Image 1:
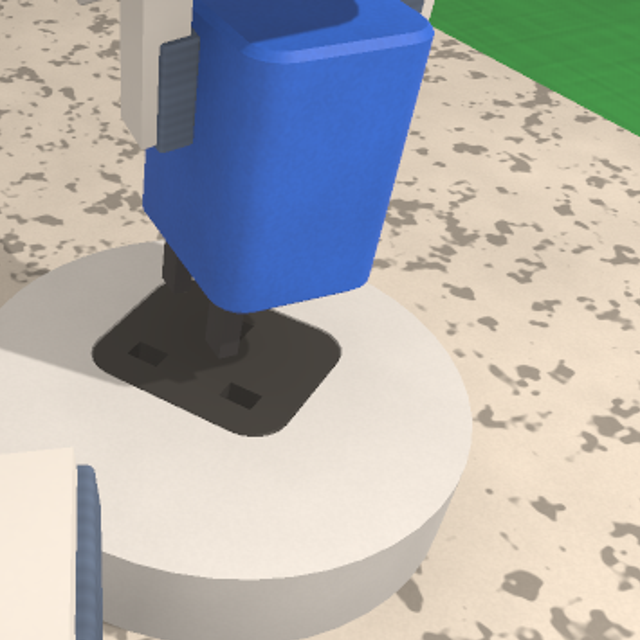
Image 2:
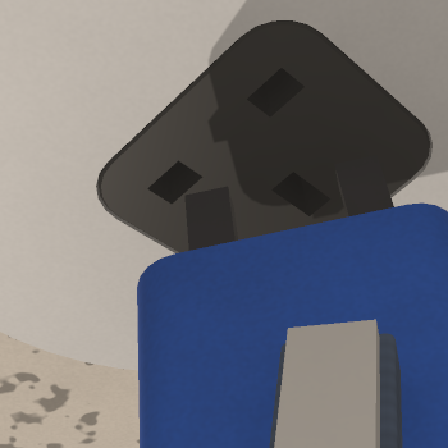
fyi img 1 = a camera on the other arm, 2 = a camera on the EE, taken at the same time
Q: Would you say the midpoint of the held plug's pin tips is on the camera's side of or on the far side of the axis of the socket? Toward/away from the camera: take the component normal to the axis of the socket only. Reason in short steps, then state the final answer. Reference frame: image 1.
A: Image 1: tip at (239, 306), socket at (216, 350)
Image 2: tip at (293, 229), socket at (268, 171)
Let g be the gap along the axis, d the offset away from image 1's camera, and s the offset to the right in image 1
s ≈ 3.4 mm
In image 1 it looks 9.5 mm out along the axis: 0.77 g + 0.64 d - 0.01 s = 9.5
In image 2 it looks 2.1 mm across the axis (right is positive): 0.88 d - 0.48 s = 2.1
Solving: g = 8.9 mm, d = 4.2 mm
Final answer: Far side
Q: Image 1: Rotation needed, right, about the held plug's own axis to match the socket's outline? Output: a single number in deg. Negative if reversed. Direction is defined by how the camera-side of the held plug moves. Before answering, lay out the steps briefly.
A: Across its tip, its midline runs from (188, 317) to (289, 295)
Matched to the socket, that would run from (211, 335) to (266, 280)
So it's rolled about 35° left
Final answer: 35
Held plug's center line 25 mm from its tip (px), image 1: (256, 200)
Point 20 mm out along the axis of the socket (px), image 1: (227, 272)
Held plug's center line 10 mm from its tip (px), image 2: (303, 275)
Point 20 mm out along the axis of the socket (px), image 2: (285, 259)
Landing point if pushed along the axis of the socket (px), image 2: (286, 192)
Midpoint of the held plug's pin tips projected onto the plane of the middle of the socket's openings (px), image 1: (234, 339)
